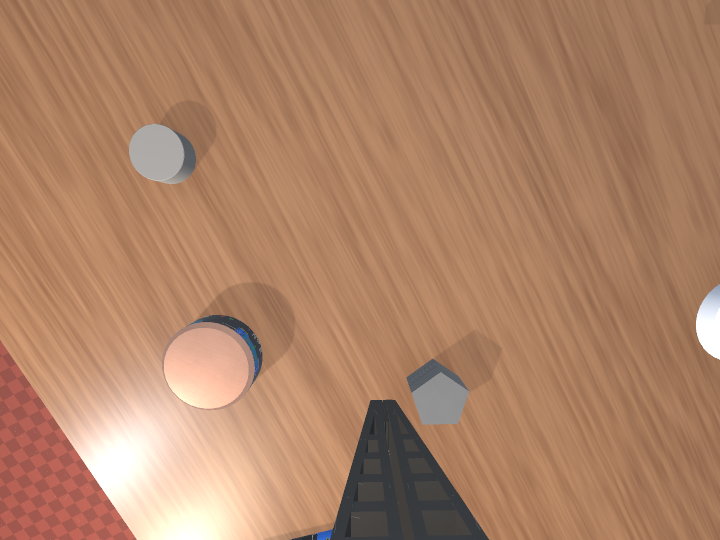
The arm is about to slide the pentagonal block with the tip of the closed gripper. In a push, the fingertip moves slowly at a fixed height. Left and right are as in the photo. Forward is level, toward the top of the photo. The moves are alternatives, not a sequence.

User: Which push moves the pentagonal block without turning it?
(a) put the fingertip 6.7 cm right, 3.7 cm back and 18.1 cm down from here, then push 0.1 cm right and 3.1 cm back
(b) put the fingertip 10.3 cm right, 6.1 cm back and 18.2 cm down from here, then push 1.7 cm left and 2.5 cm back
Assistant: (a)

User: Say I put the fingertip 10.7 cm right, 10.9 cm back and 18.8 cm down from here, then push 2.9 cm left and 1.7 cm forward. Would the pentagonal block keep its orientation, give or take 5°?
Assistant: Yes.

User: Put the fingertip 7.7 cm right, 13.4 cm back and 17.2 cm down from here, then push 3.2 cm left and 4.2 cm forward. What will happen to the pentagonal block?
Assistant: It slides, and turns clockwise by about 40° (seen from above).

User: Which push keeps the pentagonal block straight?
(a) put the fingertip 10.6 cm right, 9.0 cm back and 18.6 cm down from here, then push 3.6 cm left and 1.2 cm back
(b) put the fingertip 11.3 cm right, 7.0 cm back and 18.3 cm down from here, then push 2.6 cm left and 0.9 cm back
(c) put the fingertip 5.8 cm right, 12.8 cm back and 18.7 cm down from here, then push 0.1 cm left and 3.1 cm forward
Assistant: (b)

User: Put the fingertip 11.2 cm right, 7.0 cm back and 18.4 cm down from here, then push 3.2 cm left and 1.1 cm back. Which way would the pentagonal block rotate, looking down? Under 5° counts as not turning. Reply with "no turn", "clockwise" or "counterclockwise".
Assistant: no turn

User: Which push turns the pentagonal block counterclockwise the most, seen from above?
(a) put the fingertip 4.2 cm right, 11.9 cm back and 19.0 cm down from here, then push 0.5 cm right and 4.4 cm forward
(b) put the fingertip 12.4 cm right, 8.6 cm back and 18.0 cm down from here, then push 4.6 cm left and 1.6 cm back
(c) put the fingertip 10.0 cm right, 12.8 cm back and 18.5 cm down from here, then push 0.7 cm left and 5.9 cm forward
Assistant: (c)
